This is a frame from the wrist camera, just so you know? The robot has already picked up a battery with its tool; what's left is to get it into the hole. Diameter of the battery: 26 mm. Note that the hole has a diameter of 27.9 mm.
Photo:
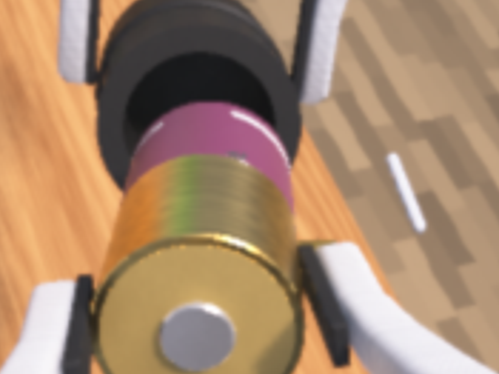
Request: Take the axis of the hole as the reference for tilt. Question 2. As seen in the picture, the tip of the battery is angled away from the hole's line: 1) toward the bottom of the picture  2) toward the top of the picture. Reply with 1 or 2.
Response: 2
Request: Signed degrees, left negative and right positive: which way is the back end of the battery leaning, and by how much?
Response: -5°
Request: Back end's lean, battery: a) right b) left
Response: b
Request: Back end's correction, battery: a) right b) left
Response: a
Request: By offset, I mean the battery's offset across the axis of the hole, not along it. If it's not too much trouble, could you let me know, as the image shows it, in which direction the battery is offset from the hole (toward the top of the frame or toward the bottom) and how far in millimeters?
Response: Toward the bottom of the frame, 3 mm
